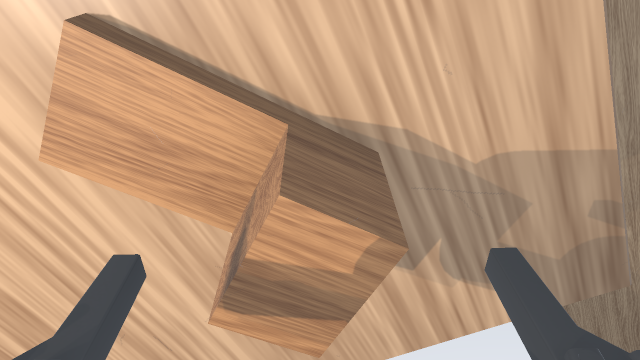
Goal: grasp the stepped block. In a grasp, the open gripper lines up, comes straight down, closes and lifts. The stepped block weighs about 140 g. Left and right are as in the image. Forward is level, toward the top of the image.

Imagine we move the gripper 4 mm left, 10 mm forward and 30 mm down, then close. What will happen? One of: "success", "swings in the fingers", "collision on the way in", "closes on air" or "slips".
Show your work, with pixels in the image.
Open fingertips: [155, 183] and [448, 178]
Their height above the table: 37 mm
Way in: clear.
The fingers overlap it by 27 mm from their tips.
They meet a corner or a slope.
That's too steep for friction to hold.
Answer: slips

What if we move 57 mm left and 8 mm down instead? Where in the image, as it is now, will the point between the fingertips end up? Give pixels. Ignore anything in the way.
[133, 246]

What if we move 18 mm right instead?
[377, 262]

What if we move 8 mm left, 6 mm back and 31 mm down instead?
[294, 215]

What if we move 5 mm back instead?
[316, 274]

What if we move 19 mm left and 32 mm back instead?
[259, 334]

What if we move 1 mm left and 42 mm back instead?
[314, 353]
